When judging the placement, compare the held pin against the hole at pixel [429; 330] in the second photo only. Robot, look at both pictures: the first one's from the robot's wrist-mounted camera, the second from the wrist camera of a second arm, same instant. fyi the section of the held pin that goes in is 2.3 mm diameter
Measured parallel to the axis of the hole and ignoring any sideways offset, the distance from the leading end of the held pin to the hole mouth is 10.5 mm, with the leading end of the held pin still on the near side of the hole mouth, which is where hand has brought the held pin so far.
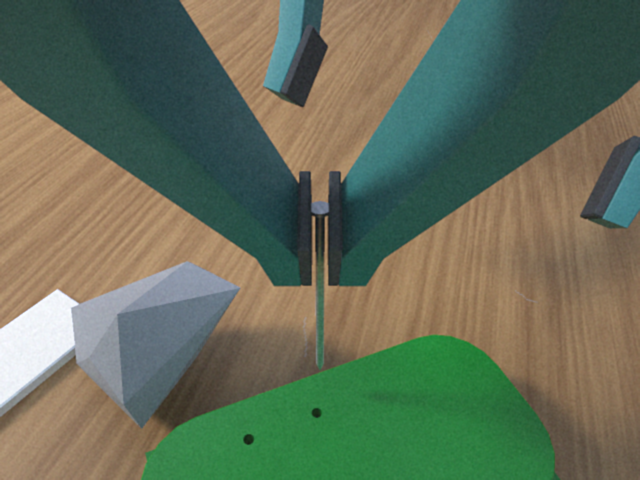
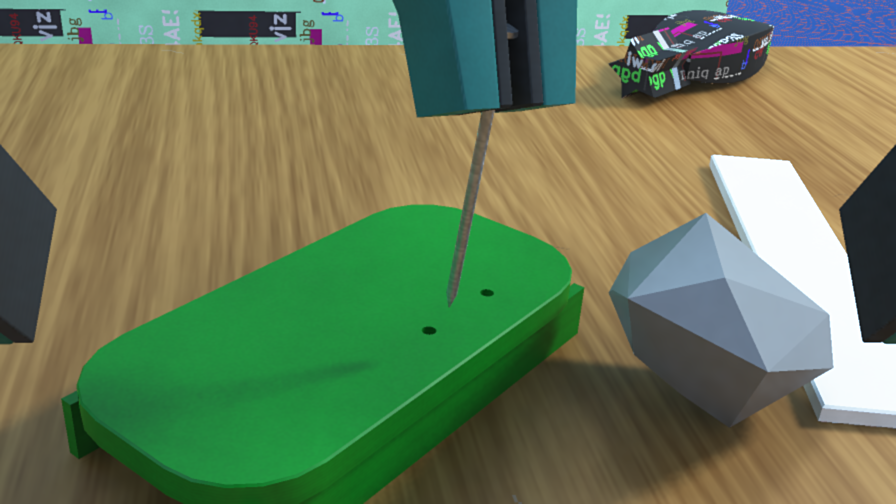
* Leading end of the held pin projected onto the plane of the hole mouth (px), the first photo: [317, 388]
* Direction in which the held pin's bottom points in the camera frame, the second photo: [-0.16, 0.84, 0.51]

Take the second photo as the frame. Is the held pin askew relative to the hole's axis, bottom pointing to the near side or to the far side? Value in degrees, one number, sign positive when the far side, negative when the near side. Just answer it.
2

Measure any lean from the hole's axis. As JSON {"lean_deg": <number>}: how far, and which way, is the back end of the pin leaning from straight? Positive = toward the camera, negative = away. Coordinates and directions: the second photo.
{"lean_deg": 2}
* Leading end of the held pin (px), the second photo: [449, 306]

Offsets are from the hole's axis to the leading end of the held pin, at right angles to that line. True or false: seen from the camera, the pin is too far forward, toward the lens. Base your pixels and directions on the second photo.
True

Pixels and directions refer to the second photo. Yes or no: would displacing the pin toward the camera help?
No

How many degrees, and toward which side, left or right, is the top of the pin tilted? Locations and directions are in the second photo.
6 degrees, right
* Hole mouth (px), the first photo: [316, 412]

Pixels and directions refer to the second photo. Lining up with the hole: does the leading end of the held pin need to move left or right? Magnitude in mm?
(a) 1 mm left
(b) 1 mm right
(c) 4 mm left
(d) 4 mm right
c

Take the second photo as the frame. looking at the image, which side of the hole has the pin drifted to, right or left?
right
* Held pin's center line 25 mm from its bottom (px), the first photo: [320, 310]
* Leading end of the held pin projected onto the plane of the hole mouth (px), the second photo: [445, 350]
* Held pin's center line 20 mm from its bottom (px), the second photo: [466, 220]
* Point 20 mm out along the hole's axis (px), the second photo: [434, 247]
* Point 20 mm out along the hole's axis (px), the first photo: [321, 376]
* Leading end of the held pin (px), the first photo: [320, 369]

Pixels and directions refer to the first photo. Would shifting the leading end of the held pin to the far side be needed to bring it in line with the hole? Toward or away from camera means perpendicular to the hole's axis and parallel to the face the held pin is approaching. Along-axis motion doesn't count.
No
